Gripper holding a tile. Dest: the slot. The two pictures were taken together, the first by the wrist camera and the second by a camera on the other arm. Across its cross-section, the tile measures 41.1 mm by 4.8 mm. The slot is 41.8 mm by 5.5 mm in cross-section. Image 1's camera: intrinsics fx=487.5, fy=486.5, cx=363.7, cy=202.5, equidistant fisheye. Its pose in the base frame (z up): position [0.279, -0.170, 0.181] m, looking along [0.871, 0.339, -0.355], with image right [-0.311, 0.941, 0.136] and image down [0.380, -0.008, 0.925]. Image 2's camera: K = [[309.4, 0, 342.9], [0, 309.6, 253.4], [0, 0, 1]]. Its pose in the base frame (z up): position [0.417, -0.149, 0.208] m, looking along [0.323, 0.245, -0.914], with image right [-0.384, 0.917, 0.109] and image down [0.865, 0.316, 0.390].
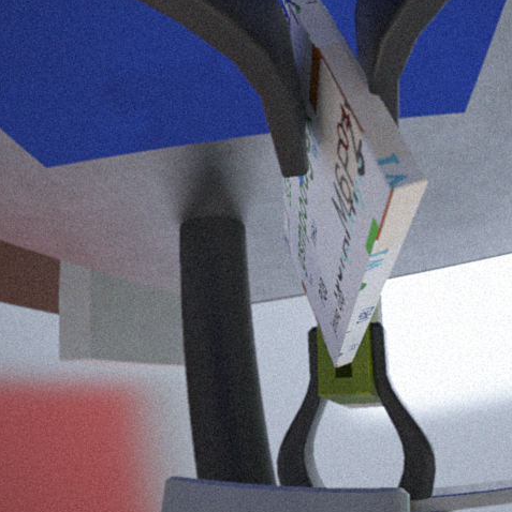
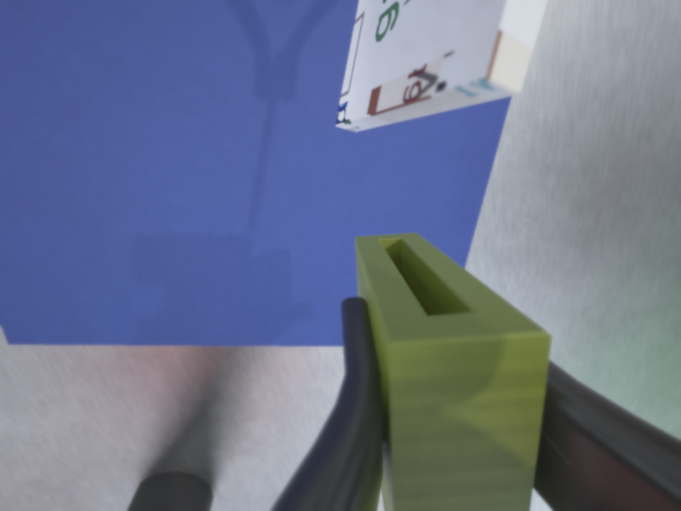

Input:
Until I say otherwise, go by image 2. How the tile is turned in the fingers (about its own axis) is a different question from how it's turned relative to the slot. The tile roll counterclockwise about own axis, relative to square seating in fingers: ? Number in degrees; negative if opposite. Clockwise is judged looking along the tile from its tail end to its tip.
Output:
15
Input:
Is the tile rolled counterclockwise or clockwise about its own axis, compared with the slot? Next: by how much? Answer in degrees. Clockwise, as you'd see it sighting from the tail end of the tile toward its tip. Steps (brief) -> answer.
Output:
Across its tip, its midline runs from (381, 111) to (407, 120)
Matched to the slot, that would run from (379, 112) to (409, 119)
So it's rolled about 20° counterclockwise
So: Counterclockwise, 20°
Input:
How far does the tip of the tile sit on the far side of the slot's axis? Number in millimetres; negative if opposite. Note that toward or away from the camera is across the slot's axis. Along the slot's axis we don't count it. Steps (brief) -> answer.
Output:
Image 2: tip at (394, 116), slot at (409, 262)
Image 1: tip at (316, 298), slot at (341, 315)
Let g be the gap along the axis, d the offset away from image 2's camera, and s the offset to the right in image 2
s ≈ -2.1 mm
In image 2 it looks 23.0 mm out along the axis: 0.96 g + 0.3 d + 0.01 s = 23.0
In image 1 it looks -3.0 mm across the axis (right is positive): 0.7 d + 0.71 s = -3.0
Solving: g = 24.7 mm, d = -2.2 mm
So: -2.2
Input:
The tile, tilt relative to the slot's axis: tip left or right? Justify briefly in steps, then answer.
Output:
Tip at (394, 116)
10 mm back along its center line: (410, 46)
If it were straight, that would be at (393, 43)
The difference has a component of 17.0 px right
At about 6.85 px/mm, that's 17.0 / 6.85 = 2.5 mm
Its tail end leans asin(2.5 / 10) = 14° that way, so its tip points left
So: Left
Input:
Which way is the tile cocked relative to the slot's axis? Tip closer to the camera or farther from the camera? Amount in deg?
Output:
Closer, 7°
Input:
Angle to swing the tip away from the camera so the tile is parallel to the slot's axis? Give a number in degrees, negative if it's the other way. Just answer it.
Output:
7
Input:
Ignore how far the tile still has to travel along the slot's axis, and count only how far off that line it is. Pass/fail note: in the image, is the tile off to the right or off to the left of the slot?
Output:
Off to the left
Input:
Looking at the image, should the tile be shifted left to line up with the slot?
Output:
No
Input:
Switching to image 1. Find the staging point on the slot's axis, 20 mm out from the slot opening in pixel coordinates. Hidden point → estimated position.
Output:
(328, 297)
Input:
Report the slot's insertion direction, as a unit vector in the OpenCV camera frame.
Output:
[0.14, 0.47, 0.87]
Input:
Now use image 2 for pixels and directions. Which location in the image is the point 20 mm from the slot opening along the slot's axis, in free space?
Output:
(408, 147)
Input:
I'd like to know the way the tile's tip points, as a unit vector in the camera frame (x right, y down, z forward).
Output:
[-0.20, 0.96, 0.19]
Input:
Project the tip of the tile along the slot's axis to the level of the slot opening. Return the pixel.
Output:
(397, 266)
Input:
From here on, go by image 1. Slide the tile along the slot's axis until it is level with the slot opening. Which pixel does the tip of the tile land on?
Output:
(334, 320)
